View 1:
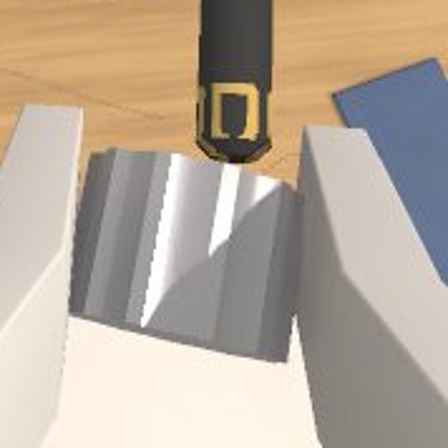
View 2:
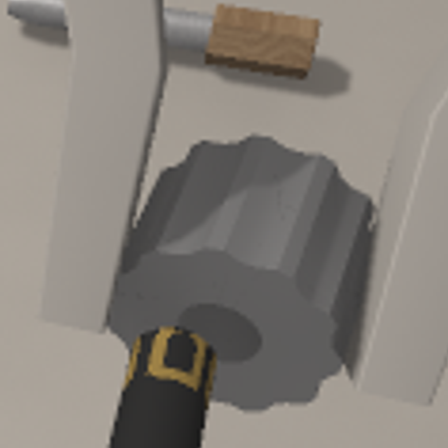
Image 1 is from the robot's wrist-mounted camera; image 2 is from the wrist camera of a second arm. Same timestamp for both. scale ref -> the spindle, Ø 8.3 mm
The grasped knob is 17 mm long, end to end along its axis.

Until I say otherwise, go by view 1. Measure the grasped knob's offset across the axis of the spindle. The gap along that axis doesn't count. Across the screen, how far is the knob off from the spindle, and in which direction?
3.7 mm to the left

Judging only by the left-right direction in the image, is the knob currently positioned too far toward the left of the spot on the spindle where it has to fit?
Yes

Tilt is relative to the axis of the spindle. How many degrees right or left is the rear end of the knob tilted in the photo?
8° left.
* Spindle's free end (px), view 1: (232, 158)
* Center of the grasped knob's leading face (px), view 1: (197, 178)
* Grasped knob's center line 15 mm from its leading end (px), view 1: (173, 319)
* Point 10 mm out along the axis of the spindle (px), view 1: (230, 252)
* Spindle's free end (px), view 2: (176, 344)
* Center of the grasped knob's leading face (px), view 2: (218, 333)
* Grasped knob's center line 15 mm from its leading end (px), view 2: (257, 233)
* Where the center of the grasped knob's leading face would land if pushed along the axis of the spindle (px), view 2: (214, 352)
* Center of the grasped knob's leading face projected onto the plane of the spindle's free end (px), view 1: (198, 156)
